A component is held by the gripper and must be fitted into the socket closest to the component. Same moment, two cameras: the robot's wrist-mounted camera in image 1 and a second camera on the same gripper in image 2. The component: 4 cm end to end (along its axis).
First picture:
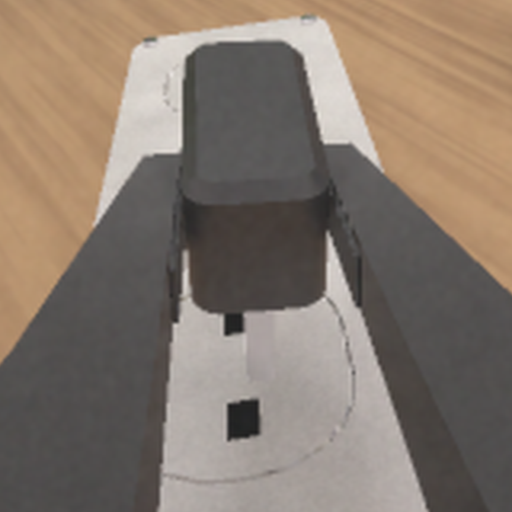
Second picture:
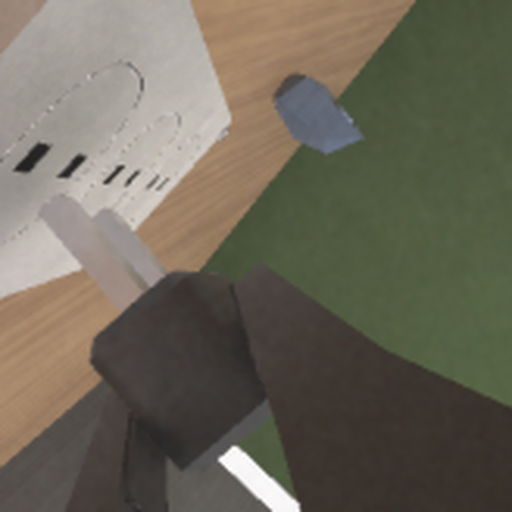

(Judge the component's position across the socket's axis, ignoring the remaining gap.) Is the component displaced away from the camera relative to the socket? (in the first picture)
Yes

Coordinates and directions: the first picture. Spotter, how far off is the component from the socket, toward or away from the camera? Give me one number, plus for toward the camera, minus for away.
-5 mm

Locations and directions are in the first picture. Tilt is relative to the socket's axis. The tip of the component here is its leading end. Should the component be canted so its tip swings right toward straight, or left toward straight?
Right

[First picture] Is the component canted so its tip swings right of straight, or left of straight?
Left

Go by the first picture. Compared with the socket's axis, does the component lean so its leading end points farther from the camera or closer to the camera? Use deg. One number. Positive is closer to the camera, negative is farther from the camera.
-8

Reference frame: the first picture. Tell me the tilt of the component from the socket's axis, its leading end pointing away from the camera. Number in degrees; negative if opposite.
8

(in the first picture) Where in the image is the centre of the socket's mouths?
(240, 365)

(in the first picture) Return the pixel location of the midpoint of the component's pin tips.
(255, 311)

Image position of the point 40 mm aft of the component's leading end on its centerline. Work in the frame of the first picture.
(249, 104)

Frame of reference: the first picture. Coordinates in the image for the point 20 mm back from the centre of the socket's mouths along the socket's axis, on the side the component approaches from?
(220, 264)

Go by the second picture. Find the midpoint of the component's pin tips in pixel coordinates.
(79, 209)

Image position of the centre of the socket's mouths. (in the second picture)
(55, 162)

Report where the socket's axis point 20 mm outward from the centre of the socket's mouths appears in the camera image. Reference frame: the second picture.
(159, 256)

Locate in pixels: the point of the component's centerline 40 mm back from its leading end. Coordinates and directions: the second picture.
(252, 414)

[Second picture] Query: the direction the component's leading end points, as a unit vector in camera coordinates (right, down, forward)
[-0.65, -0.76, 0.06]

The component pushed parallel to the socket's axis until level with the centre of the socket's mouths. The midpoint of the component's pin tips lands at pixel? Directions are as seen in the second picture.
(48, 181)

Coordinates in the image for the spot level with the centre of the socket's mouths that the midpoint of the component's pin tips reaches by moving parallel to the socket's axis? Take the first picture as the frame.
(260, 340)
